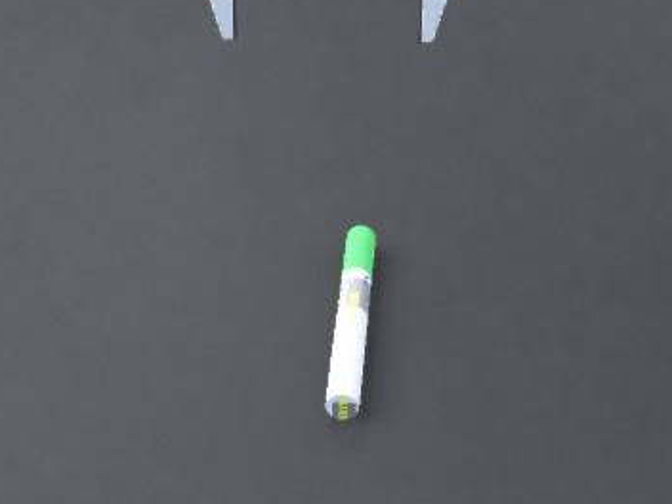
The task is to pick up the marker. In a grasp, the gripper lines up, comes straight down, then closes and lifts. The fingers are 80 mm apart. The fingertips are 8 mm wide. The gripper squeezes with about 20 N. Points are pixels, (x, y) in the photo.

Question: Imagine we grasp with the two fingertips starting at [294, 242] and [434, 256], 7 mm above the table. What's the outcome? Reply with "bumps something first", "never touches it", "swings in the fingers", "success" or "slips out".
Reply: success
